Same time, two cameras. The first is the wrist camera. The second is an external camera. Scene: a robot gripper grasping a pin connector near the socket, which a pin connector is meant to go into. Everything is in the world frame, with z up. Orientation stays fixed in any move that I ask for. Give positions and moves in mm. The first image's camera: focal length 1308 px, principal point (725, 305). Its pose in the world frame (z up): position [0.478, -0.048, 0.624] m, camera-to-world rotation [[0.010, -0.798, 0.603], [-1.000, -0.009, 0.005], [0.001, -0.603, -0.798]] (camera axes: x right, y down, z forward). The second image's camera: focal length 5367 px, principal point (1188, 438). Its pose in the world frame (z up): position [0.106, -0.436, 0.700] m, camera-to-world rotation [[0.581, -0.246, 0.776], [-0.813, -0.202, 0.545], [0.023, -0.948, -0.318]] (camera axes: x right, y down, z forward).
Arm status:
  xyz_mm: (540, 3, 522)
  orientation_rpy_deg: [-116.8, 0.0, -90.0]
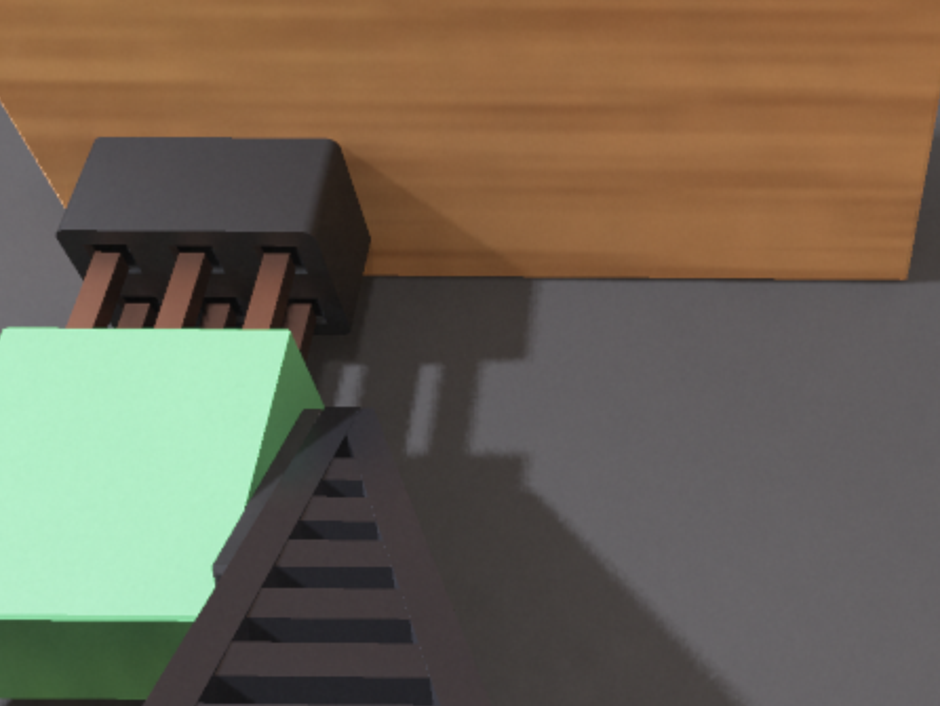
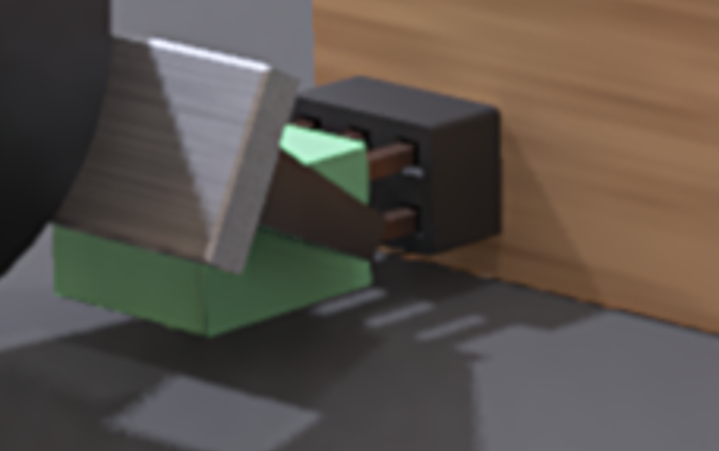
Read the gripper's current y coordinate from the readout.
3
